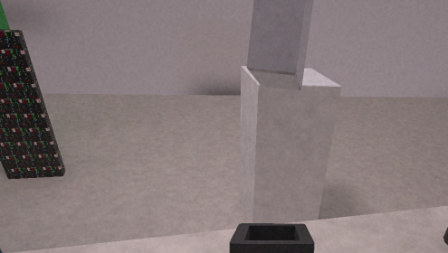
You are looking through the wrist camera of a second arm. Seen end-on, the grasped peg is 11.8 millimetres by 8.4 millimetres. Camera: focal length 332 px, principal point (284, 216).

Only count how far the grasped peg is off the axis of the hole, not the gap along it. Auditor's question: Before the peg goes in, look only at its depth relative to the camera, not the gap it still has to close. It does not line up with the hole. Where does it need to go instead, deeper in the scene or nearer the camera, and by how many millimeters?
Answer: Nearer the camera, 5.5 mm

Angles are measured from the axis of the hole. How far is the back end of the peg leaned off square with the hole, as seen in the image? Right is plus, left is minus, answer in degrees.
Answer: 7°

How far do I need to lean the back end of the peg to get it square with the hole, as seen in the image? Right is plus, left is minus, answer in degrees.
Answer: -7°
